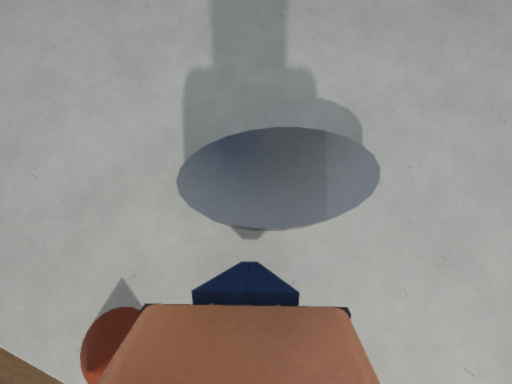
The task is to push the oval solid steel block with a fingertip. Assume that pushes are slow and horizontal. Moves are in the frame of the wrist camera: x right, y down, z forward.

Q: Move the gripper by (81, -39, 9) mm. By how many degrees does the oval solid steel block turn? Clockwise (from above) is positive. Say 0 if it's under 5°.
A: 0
